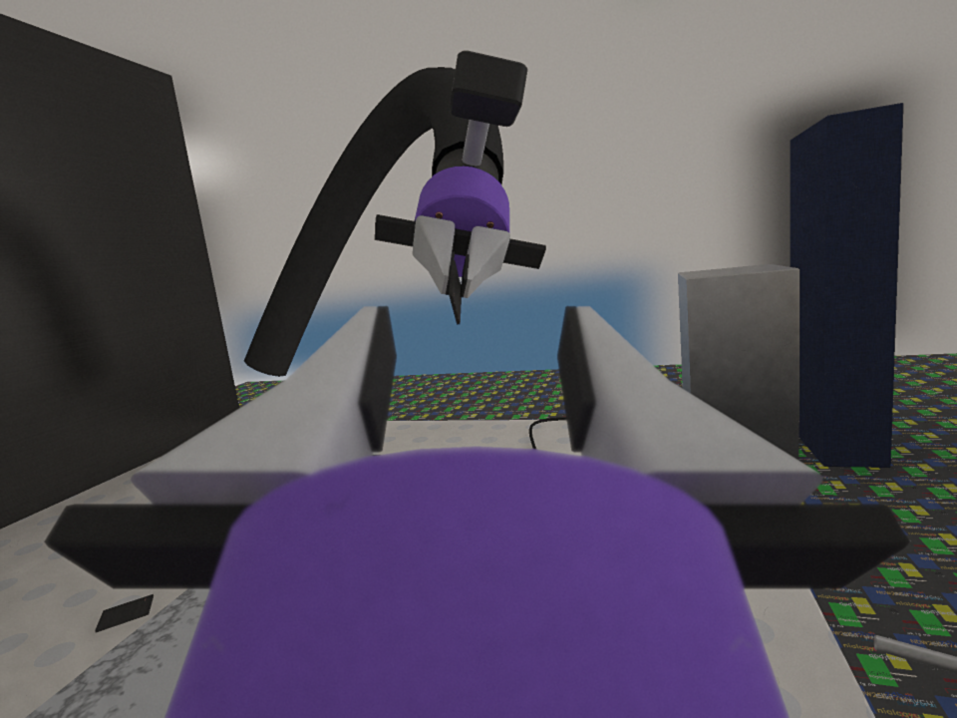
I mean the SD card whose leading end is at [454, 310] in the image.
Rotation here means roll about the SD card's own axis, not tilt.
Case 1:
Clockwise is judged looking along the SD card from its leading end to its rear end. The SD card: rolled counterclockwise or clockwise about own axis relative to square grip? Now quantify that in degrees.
Counterclockwise, 20.0°
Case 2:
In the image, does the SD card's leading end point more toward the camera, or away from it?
Toward
